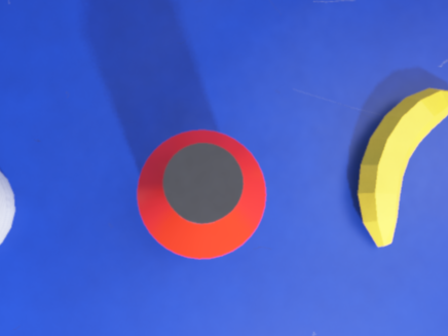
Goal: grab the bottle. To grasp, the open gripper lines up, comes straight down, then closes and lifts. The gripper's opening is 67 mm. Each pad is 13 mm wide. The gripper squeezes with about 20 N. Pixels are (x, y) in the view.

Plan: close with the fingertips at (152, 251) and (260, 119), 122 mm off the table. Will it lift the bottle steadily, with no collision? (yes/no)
yes
